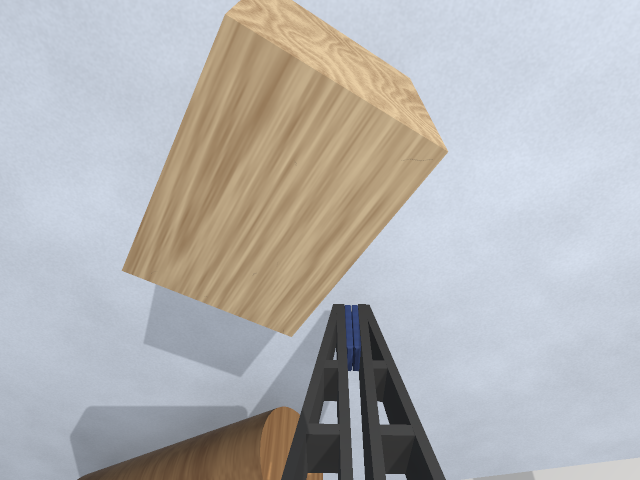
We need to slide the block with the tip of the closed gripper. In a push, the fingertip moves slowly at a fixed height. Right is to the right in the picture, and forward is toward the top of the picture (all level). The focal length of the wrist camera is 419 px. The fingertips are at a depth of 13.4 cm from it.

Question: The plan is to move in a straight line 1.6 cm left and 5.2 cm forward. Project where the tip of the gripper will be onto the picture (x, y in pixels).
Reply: [296, 170]

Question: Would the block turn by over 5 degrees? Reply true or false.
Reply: true

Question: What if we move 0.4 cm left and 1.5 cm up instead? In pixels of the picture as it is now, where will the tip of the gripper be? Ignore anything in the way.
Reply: [337, 355]
